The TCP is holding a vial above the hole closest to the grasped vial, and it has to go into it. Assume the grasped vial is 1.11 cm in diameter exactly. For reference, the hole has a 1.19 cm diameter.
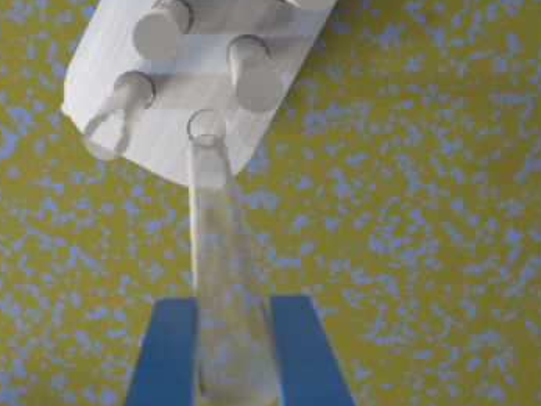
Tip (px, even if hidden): (207, 152)
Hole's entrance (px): (208, 129)
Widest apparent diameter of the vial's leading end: 36 px
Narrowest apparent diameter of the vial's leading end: 34 px
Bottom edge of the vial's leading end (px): (207, 169)
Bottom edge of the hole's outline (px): (208, 147)
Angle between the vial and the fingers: 14°
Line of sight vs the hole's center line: 14°
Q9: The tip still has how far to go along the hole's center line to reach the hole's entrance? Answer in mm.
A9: Unclear from nearly end-on: probably 18 to 41 mm. A side view would settle it.
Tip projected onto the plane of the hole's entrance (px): (208, 129)
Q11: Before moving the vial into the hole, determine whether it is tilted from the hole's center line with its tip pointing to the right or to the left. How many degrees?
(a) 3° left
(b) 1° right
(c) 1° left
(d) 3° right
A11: a
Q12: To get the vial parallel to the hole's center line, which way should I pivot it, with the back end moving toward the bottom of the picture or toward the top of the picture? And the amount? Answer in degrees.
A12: Up, 1°
